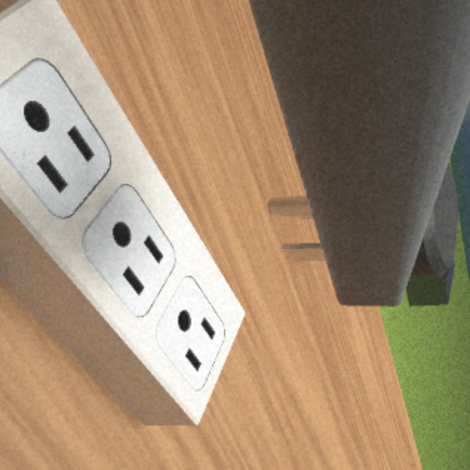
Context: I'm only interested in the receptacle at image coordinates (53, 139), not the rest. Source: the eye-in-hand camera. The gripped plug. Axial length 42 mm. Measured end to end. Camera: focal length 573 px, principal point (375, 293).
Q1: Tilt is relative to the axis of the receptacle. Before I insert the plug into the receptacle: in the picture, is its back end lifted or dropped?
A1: Dropped
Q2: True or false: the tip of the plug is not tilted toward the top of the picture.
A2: False
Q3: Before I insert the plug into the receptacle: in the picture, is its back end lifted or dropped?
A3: Dropped
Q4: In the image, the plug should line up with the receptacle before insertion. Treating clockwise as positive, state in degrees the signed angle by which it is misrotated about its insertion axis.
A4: -18.2°
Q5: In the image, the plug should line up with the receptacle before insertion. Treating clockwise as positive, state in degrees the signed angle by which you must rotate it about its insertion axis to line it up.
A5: +18.2°
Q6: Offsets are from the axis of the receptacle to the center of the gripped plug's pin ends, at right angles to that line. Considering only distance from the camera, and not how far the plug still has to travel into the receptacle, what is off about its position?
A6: It is too far from the camera
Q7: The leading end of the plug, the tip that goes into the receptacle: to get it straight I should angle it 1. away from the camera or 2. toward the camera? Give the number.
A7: 2
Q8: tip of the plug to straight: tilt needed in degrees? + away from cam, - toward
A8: -3.7°
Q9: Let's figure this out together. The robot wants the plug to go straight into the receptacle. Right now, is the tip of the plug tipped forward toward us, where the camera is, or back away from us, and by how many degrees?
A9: Back away from us, 3.7 degrees.
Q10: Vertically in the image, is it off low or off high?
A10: Low
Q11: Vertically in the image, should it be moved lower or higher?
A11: Higher
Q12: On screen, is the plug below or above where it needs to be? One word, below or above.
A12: below
